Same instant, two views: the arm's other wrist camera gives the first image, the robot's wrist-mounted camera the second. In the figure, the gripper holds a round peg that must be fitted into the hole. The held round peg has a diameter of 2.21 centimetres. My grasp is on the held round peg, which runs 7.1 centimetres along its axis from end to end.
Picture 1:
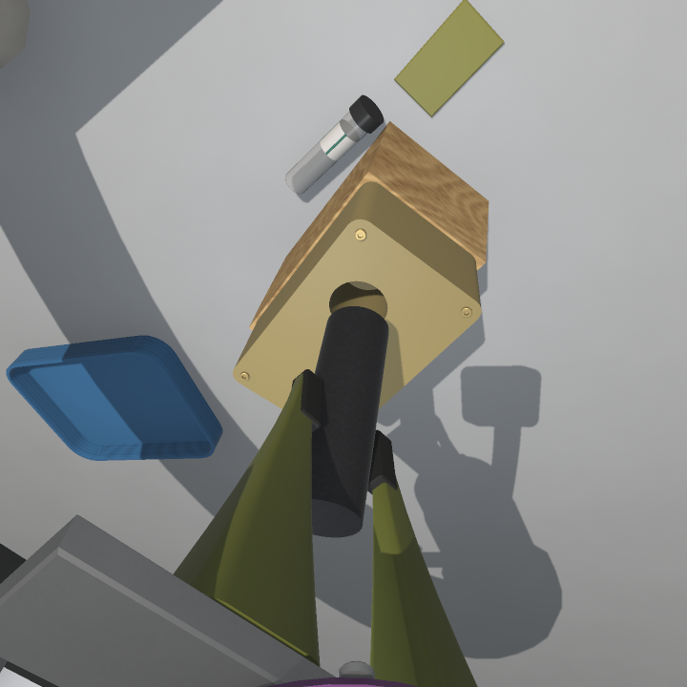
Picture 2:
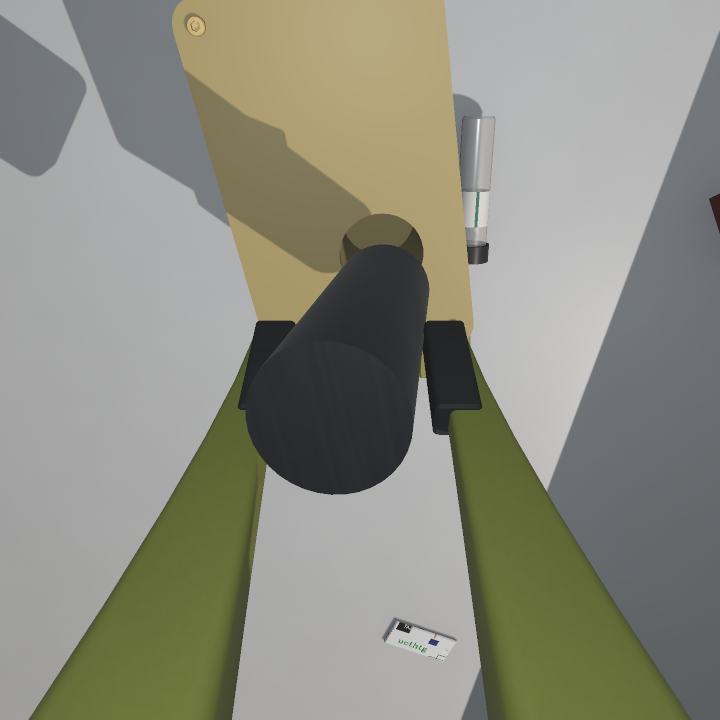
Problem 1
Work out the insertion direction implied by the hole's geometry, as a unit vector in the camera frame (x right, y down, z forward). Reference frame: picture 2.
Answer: [0.00, -0.50, 0.87]
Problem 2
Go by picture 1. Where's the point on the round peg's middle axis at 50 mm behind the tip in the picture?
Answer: [334, 451]
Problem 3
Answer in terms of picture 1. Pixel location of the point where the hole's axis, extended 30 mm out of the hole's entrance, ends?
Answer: [347, 353]
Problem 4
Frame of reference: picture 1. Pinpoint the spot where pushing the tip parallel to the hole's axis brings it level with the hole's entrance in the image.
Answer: [363, 303]
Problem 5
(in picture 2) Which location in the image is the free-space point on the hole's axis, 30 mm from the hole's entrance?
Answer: [385, 301]
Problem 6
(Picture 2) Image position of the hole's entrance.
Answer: [381, 255]
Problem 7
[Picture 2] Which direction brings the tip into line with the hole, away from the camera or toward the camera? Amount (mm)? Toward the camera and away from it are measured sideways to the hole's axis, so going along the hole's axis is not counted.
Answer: toward, 2.6 mm
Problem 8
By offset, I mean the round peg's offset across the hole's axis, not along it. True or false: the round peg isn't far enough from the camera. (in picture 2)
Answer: False
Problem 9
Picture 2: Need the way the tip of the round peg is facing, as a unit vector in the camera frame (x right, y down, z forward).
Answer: [0.14, -0.35, 0.93]
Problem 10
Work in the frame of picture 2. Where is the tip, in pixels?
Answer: [383, 290]
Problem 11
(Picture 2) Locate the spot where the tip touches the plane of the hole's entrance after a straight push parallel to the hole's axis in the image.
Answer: [381, 264]
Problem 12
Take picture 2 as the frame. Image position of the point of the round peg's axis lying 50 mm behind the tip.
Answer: [352, 363]
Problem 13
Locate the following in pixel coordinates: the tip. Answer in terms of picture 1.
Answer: [357, 329]
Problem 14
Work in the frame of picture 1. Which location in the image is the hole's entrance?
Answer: [358, 307]
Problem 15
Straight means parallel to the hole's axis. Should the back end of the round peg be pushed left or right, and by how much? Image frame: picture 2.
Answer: Right, 7°
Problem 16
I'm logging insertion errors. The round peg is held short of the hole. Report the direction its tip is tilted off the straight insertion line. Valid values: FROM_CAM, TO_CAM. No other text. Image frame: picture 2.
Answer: FROM_CAM
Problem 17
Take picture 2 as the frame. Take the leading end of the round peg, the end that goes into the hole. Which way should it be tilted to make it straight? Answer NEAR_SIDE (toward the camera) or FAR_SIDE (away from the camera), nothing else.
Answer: NEAR_SIDE
